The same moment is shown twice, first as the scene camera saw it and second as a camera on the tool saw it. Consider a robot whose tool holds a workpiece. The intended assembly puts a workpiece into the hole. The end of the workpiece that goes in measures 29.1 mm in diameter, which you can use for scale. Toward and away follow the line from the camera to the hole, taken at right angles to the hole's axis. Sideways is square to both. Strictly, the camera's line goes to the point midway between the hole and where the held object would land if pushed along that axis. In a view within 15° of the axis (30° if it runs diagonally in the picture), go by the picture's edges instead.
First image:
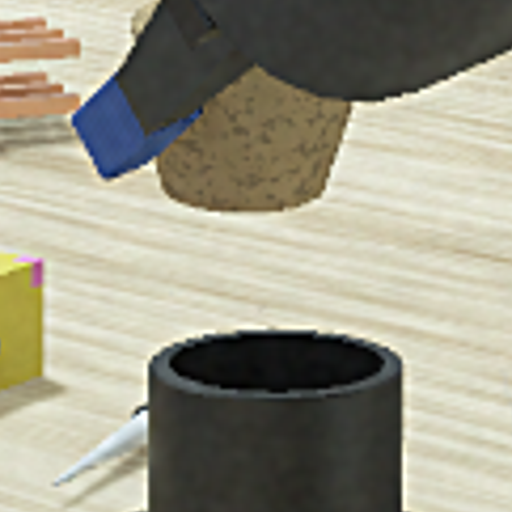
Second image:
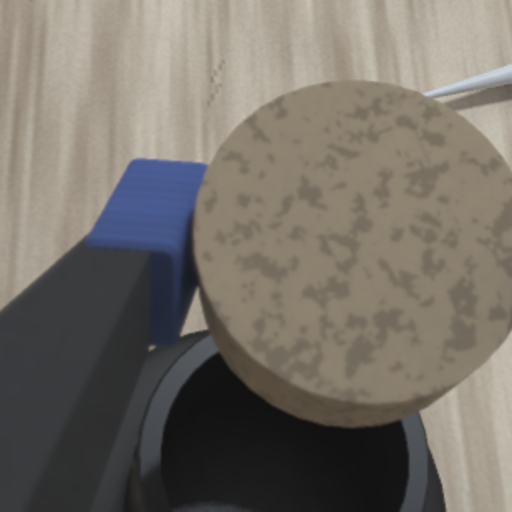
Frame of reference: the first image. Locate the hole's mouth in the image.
(276, 362)

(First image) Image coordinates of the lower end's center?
(243, 185)

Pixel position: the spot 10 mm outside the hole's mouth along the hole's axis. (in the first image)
(276, 291)

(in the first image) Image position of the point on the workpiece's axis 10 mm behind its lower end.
(244, 115)

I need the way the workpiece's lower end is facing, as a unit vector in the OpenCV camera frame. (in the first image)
[0.02, 0.89, 0.45]

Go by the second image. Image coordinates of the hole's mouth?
(287, 453)

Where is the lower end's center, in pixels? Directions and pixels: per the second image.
(332, 314)

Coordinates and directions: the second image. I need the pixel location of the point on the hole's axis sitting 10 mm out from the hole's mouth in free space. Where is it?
(302, 424)

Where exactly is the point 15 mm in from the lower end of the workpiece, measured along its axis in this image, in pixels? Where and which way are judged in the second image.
(353, 263)

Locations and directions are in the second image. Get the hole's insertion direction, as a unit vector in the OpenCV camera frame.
[-0.22, 0.57, 0.79]

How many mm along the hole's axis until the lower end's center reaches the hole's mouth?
23.1 mm

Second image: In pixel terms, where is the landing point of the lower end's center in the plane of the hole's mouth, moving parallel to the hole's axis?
(294, 391)

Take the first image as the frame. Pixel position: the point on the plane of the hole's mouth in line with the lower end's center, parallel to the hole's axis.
(242, 350)

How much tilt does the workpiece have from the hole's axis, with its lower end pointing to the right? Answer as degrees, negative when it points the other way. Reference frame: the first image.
-1

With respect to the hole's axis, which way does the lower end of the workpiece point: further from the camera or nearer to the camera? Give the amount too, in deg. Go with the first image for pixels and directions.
6° further

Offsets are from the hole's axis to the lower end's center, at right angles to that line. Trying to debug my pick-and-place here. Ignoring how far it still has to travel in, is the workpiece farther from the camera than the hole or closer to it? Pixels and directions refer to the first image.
Farther

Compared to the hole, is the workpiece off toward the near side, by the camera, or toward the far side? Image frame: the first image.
Toward the far side, 5.9 mm.
